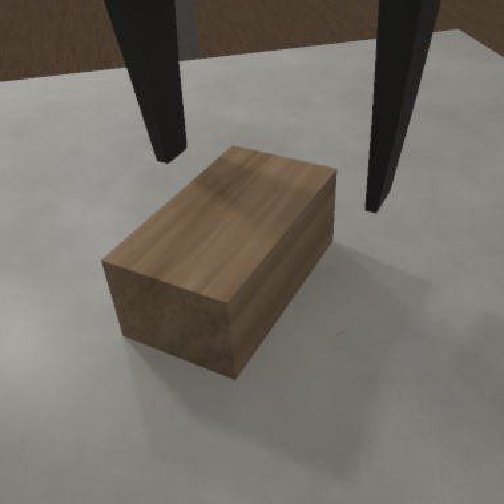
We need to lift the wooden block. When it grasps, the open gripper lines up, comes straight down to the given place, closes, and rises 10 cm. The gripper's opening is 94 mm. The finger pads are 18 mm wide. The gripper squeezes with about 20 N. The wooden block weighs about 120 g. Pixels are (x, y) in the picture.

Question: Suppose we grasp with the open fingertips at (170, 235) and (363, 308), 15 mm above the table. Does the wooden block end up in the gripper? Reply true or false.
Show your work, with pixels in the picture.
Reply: Way in: clear.
The fingers overlap it by 24 mm from their tips.
Width at the pads: 52 mm
Once gripped, the pads press on it head-on.
Weight: about 120 g
Center of mass: (234, 249), 1 mm horizontally from the middle of where it's gripped
The pads can hold that.
Answer: true
